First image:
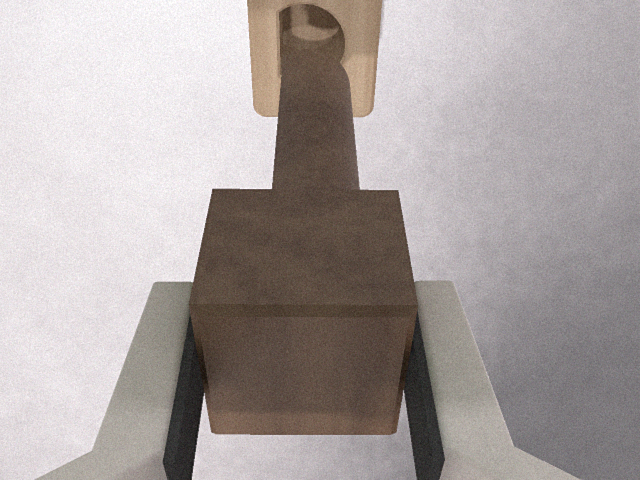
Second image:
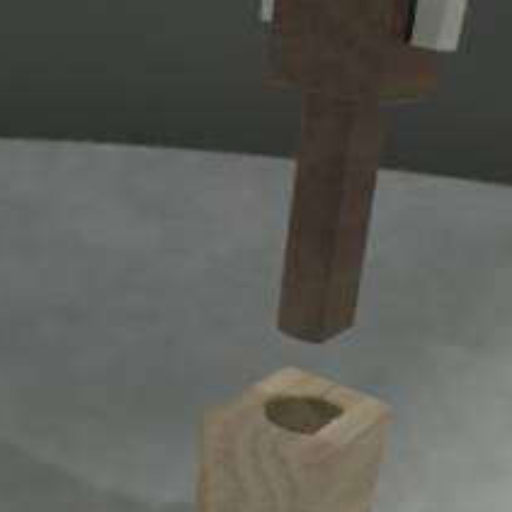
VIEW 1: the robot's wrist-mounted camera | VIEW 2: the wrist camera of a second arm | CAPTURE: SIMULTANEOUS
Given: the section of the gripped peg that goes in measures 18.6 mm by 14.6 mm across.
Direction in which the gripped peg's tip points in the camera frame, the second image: [-0.11, 0.86, 0.50]
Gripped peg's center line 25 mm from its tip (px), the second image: (332, 221)
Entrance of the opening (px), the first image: (304, 46)

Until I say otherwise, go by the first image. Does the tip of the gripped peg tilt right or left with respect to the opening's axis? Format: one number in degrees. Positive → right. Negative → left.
0

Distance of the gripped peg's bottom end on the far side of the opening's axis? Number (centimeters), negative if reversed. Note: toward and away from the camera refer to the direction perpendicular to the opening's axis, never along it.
0.08

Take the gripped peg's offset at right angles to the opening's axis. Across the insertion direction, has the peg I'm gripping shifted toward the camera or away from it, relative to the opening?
It has shifted away from the camera.
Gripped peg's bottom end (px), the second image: (316, 328)
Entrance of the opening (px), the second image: (306, 412)

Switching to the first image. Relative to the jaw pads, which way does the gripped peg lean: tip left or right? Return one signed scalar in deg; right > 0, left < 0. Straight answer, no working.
1
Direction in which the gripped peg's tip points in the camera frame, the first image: [-0.01, -0.65, 0.76]

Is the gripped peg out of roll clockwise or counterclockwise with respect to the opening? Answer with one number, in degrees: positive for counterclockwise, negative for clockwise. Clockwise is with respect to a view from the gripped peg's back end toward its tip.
0
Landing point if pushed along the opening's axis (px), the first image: (307, 49)
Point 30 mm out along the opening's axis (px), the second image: (323, 291)
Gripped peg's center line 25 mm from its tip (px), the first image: (307, 151)
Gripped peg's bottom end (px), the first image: (307, 89)
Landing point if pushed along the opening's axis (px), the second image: (305, 410)

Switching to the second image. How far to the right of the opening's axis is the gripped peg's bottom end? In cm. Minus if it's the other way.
-0.04

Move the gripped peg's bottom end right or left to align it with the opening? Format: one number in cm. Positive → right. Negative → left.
0.04

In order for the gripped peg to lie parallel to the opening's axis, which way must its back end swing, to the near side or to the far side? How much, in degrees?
0°
